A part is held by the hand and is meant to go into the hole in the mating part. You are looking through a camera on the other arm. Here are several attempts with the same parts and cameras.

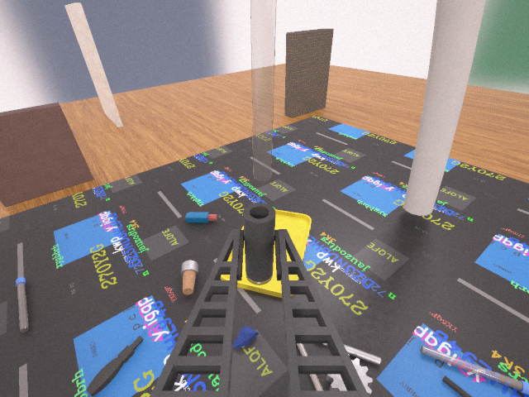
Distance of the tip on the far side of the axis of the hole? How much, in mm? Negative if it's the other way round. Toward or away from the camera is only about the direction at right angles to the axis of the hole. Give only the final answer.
0
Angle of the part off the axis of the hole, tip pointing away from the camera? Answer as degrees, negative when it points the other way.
0
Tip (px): (262, 177)
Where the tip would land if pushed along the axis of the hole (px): (261, 212)
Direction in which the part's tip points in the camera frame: [0.00, 0.81, 0.59]

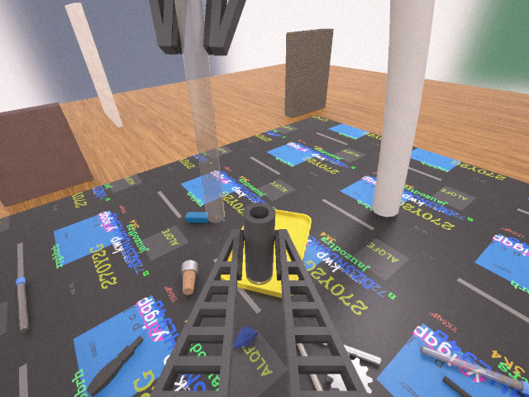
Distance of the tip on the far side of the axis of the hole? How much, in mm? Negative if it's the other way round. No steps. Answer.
-4
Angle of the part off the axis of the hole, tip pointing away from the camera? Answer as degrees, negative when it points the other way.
-1
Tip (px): (216, 217)
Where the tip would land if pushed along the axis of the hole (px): (216, 220)
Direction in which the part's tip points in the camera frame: [0.00, 0.82, 0.58]

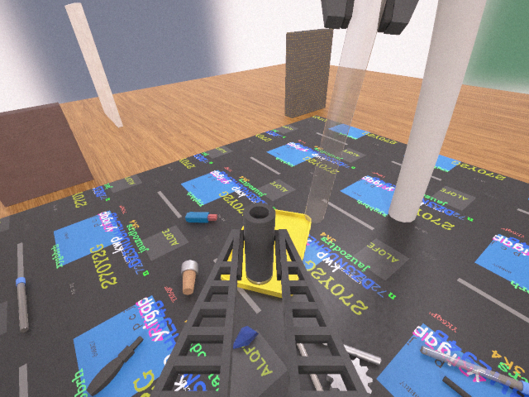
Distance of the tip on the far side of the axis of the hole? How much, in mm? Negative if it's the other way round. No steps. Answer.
-12
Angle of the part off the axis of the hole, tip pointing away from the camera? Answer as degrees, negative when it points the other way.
0
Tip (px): (313, 217)
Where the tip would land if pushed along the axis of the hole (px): (311, 232)
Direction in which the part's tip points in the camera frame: [-0.08, 0.80, 0.59]
